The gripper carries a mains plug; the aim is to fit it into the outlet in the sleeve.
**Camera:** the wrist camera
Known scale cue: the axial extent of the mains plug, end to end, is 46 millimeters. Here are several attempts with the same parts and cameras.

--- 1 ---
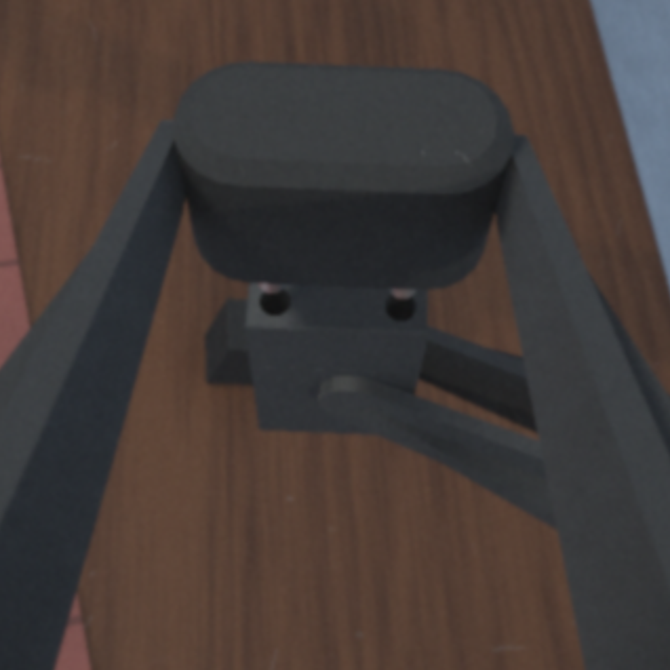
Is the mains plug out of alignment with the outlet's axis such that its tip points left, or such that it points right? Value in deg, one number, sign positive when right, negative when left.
0
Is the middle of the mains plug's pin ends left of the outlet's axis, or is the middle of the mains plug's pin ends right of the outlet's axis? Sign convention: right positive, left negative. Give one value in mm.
-0.2
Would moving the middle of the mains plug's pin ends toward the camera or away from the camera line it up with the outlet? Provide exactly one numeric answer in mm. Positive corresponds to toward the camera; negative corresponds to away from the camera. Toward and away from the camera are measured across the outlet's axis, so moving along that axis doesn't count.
0.0
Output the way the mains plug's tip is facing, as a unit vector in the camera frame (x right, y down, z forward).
[-0.01, 0.59, 0.81]
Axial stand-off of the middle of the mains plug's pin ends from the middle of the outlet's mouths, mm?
7.5 mm

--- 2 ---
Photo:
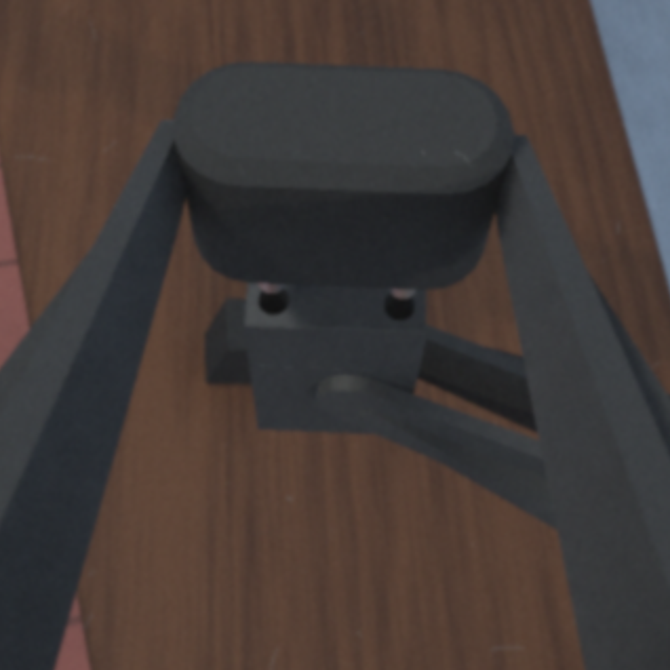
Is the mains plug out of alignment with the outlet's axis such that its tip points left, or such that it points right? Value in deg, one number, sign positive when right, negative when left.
0
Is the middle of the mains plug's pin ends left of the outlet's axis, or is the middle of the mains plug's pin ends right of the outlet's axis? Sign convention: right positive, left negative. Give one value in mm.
0.0
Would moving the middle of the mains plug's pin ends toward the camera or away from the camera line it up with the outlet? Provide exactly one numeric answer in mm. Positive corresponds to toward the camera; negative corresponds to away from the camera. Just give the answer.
0.0
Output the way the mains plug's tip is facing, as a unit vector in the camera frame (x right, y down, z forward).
[-0.01, 0.59, 0.81]
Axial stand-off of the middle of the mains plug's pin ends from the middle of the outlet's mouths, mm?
7.2 mm

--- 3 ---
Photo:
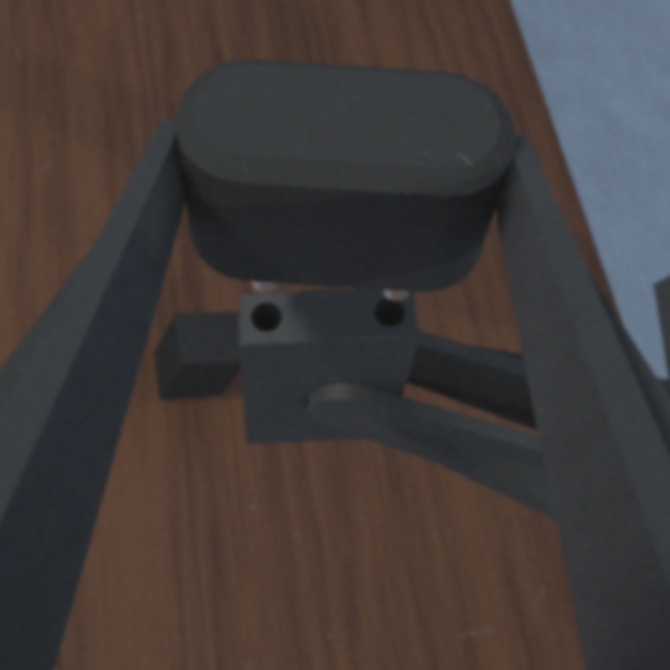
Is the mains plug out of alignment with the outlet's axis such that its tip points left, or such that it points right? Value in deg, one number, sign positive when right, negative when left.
0
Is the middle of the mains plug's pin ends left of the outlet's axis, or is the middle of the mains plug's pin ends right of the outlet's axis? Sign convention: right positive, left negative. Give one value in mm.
-0.1
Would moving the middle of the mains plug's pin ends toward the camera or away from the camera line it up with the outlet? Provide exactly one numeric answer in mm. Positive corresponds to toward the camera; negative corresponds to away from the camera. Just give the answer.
+0.1
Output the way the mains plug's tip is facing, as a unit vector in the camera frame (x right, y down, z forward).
[-0.04, 0.59, 0.81]
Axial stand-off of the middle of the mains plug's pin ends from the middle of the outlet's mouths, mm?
11.2 mm

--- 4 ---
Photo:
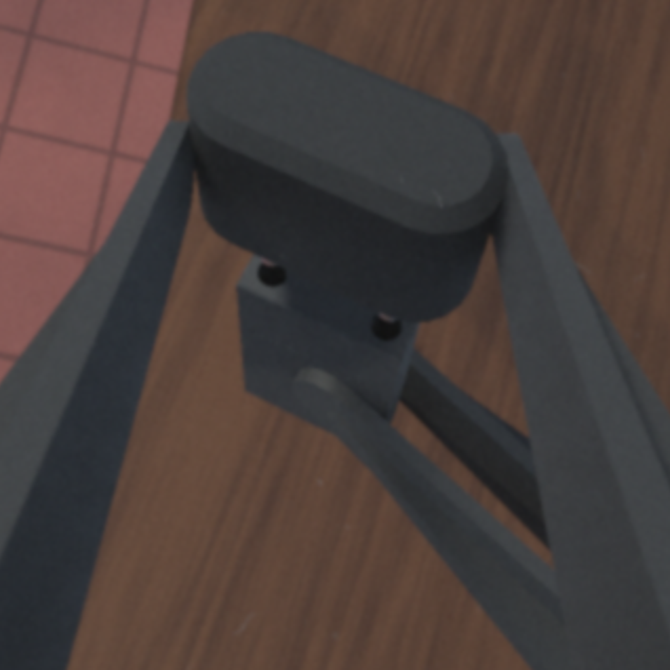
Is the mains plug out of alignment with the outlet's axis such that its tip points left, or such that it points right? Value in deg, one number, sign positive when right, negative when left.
0
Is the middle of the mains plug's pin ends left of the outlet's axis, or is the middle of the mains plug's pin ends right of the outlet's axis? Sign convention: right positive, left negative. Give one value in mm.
+0.1
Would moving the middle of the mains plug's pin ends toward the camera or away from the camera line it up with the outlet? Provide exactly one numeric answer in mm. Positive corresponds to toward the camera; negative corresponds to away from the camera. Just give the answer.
+0.1
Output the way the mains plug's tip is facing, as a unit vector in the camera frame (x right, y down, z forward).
[-0.04, 0.58, 0.82]
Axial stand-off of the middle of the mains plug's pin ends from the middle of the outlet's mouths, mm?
6.6 mm

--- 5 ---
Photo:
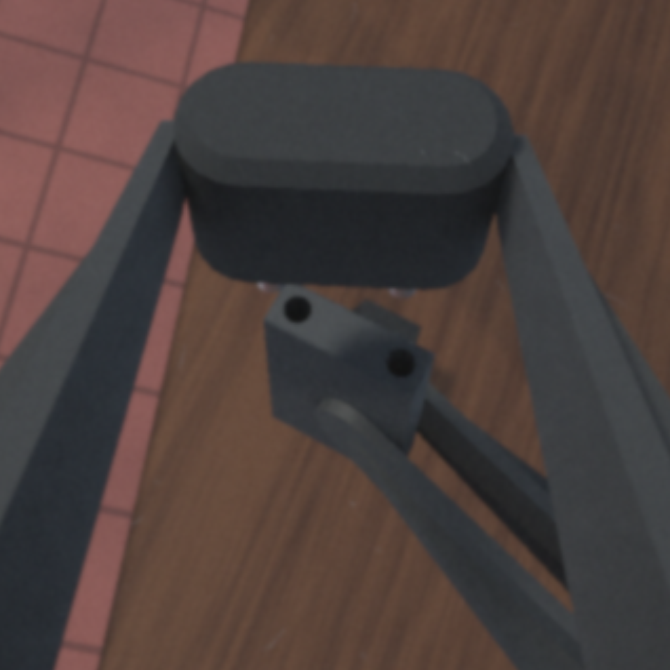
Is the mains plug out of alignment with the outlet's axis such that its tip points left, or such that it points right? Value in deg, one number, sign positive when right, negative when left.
0
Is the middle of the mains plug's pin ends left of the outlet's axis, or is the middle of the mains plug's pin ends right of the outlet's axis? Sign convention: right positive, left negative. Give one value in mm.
-2.1
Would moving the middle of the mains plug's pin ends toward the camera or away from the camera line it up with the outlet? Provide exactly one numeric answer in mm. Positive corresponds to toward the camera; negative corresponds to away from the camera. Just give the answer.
-0.9
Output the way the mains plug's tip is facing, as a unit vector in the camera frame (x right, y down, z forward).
[-0.01, 0.59, 0.81]
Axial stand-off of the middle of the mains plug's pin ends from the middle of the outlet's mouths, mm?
22.3 mm

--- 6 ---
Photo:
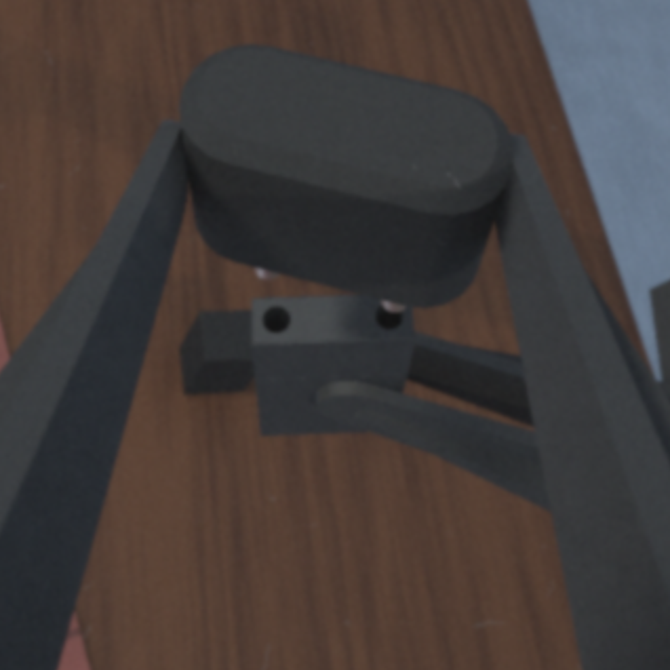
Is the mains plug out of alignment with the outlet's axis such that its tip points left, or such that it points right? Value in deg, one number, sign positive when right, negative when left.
-1
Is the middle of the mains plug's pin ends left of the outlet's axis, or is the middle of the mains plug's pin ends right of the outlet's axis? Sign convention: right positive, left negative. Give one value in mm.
-0.5
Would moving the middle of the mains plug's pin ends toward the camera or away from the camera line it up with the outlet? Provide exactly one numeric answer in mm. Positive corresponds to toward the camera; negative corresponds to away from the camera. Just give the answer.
-5.8
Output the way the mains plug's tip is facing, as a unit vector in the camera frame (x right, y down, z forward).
[-0.04, 0.59, 0.81]
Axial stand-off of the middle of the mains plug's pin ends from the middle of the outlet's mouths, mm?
27.1 mm
